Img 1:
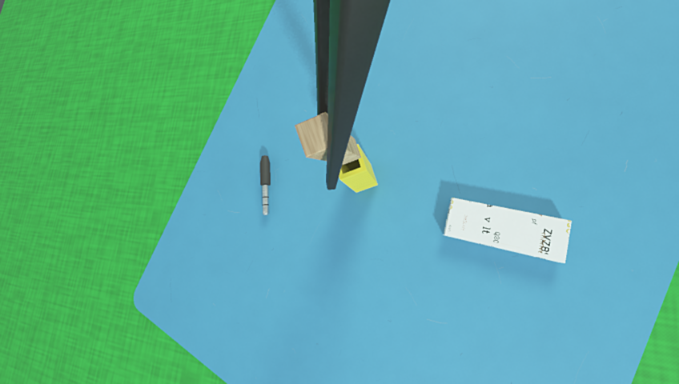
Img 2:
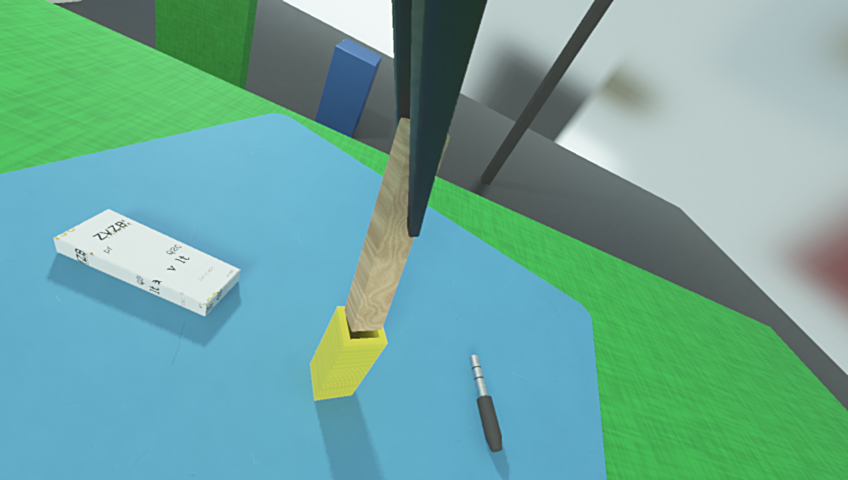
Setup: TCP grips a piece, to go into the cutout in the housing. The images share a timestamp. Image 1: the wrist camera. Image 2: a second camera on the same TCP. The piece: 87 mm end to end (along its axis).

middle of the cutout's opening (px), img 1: [348, 161]
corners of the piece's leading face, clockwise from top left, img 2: [344, 310], [372, 310], [381, 330], [351, 332]
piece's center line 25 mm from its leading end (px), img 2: [377, 273]
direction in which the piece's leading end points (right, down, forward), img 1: [0.19, -0.06, 0.98]
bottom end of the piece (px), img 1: [349, 152]
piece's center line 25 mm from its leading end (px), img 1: [342, 148]
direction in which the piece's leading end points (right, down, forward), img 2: [-0.32, 0.86, 0.39]
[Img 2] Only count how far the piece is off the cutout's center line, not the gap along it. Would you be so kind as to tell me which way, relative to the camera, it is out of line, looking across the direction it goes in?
Toward the camera
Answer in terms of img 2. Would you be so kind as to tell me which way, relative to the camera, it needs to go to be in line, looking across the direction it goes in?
Away from the camera
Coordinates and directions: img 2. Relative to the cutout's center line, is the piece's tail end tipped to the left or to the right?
left
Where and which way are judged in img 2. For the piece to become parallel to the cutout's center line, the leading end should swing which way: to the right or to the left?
left
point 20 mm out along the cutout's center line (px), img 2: [377, 298]
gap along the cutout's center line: 9 mm
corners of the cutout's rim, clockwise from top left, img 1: [337, 156], [355, 149], [361, 167], [342, 174]
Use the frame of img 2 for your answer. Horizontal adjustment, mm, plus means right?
1 mm
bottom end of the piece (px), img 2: [362, 320]
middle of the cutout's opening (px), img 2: [362, 324]
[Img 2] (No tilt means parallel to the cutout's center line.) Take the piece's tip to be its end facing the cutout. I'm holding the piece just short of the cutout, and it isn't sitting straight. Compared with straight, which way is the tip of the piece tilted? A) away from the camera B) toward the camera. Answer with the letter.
B
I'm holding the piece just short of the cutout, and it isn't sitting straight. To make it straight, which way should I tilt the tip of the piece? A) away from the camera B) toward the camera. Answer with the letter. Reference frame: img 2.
A
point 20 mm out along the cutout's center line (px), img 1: [341, 153]
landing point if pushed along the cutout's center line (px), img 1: [352, 155]
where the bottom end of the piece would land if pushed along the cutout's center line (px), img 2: [356, 331]
